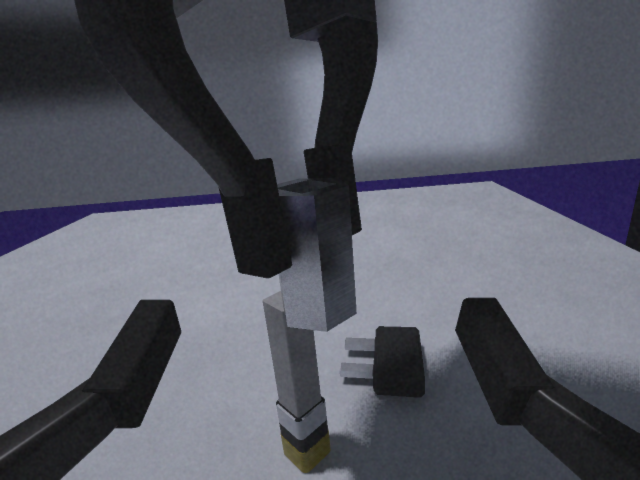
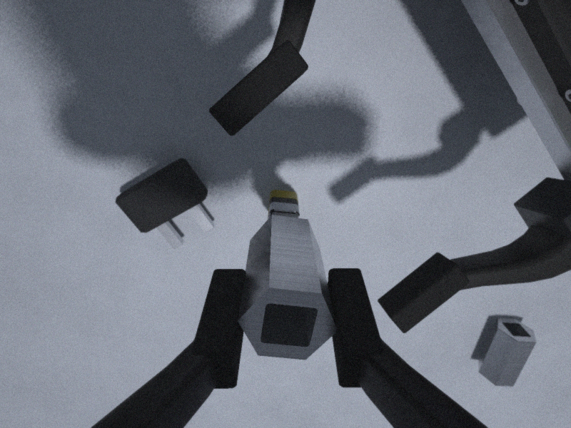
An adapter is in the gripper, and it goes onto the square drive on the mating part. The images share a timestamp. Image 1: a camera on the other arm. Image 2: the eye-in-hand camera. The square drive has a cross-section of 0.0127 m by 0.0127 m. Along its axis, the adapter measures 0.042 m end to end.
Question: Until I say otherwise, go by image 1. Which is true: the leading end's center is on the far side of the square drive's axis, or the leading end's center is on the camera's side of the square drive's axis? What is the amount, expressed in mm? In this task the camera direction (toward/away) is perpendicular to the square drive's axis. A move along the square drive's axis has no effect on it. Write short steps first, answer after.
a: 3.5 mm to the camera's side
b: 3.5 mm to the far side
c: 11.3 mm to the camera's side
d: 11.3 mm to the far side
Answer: Image 1: leading end at (318,310), square drive at (286,298)
Image 2: leading end at (285,243), square drive at (285,278)
Let g be the gap along the axis, d the offset away from image 1's camera, and s the offset to the right in image 1
s ≈ 10.7 mm
In image 1 it looks -5.5 mm out along the axis: 0.87 g + 0.48 d - 0.02 s = -5.5
In image 2 it looks 0.5 mm across the axis (right is positive): -0.71 d - 0.7 s = 0.5
Solving: g = 0.1 mm, d = -11.3 mm
Final answer: c

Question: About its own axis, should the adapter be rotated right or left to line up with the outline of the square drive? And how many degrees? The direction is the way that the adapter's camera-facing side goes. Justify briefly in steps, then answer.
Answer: Across its leading end, its midline runs from (289,326) to (344,296)
Matched to the square drive, that would run from (290,327) to (343,295)
So it's rolled about 2° left
Final answer: right, 2°

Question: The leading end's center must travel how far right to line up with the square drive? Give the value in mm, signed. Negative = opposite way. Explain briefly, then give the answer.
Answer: Leading end at (318,310), square drive at (286,298)
Gap along the axis ≈ 0.2 mm
Pushed straight on, it lands at (318,310)
Its miss has a component of 31.0 px right
Scale that way ≈ 2.9 px/mm
Offset = 31.0 / 2.9 = 10.7 mm
Final answer: -10.7
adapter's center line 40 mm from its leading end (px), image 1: (306,192)
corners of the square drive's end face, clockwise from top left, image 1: (261,300), (288,286), (310,297), (283,312)
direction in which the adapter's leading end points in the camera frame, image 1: [0.09, 0.93, 0.35]
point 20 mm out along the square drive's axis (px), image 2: (286,313)
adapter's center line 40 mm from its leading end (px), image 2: (288,320)
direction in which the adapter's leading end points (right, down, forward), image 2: [-0.03, -0.42, 0.91]
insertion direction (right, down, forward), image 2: [-0.03, -0.42, 0.91]
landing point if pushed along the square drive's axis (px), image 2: (285,243)
